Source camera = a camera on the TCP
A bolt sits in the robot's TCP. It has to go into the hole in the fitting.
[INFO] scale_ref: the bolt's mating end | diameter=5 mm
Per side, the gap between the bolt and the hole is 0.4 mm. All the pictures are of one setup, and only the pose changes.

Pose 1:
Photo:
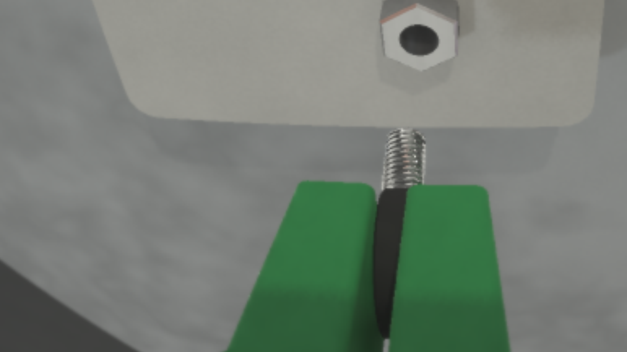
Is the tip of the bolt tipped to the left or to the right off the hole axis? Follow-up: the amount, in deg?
2° left
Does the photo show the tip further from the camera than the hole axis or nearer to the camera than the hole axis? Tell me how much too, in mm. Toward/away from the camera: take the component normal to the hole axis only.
1.1 mm further
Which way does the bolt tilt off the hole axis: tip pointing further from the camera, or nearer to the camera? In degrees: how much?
4° nearer

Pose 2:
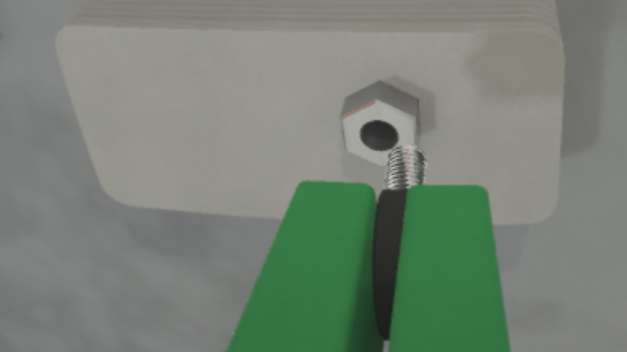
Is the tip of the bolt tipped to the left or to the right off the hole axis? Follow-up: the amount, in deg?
2° left
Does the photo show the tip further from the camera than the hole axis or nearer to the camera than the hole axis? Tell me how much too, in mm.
6.7 mm nearer
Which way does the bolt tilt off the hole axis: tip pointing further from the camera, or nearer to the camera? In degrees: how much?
1° nearer

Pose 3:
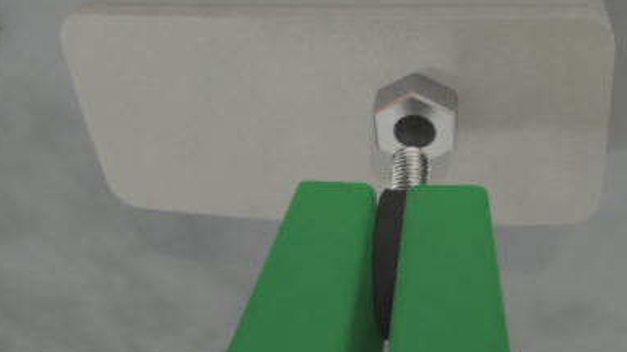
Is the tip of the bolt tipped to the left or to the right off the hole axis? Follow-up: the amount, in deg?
0°
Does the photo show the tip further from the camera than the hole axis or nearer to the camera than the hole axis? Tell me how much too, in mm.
0.0 mm
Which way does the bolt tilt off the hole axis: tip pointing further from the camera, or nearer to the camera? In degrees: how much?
0°
